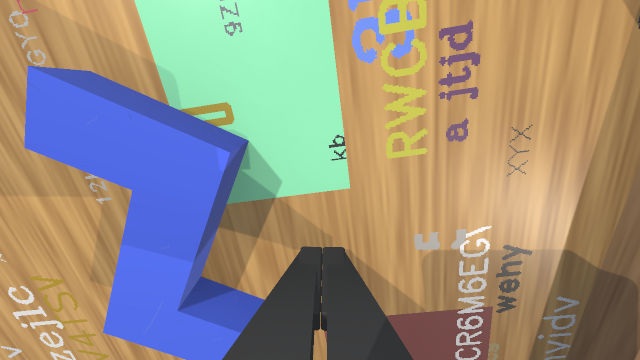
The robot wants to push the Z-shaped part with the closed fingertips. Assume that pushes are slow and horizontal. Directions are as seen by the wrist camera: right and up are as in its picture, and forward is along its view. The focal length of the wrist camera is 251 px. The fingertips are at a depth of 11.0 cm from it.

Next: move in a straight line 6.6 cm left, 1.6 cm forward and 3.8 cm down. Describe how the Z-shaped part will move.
It slides, and turns clockwise by about 30° (seen from above).
